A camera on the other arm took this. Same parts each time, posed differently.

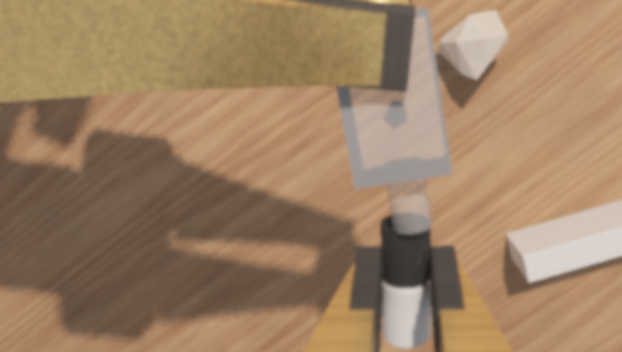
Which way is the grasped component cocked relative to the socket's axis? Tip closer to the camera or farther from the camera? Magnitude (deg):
9° closer
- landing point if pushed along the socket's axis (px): (413, 232)

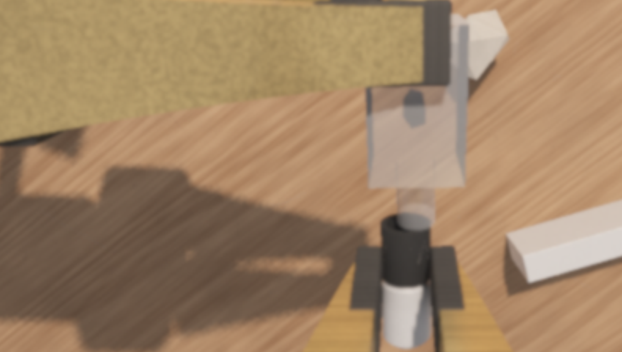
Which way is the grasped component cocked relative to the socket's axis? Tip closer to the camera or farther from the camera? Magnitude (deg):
0°
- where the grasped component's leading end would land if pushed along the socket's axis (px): (415, 222)
